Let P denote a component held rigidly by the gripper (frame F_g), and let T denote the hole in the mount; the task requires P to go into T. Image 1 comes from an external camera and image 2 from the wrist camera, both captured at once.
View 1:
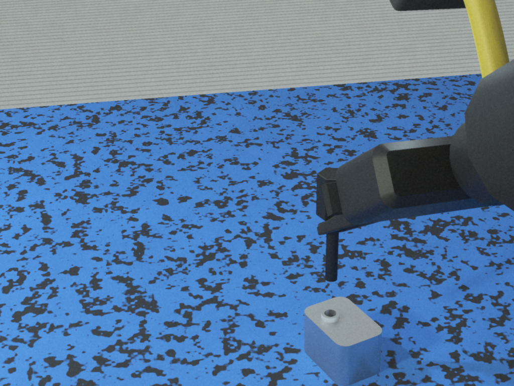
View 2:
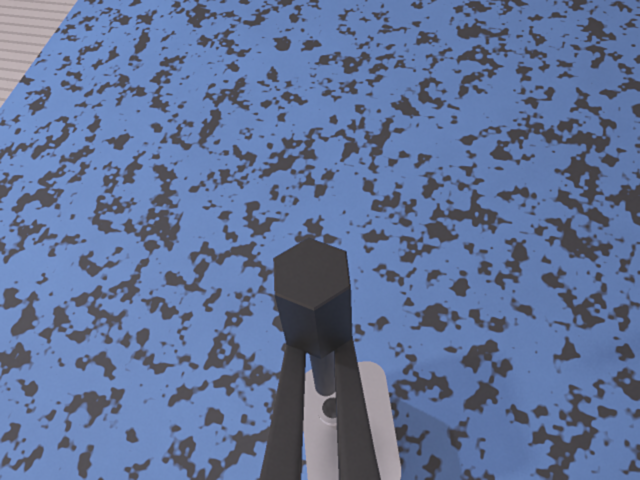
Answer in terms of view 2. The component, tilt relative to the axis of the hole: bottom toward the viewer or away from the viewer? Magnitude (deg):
3 deg toward
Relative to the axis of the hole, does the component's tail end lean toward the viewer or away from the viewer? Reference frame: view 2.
Away
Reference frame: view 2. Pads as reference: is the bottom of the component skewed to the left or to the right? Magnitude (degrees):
3 deg right
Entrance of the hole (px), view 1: [330, 313]
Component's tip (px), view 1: [331, 279]
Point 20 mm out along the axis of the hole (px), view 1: [330, 288]
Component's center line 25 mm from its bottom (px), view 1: [332, 246]
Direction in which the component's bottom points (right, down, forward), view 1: [0.00, 0.91, 0.41]
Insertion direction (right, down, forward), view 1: [0.02, 0.88, 0.47]
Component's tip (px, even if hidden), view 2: [326, 385]
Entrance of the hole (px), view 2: [332, 407]
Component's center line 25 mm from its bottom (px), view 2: [322, 356]
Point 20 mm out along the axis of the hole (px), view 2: [327, 392]
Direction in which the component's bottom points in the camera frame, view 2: [0.06, 0.58, 0.81]
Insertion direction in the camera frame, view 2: [0.10, 0.53, 0.84]
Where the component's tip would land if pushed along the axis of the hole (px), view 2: [332, 407]
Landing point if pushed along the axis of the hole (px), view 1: [330, 313]
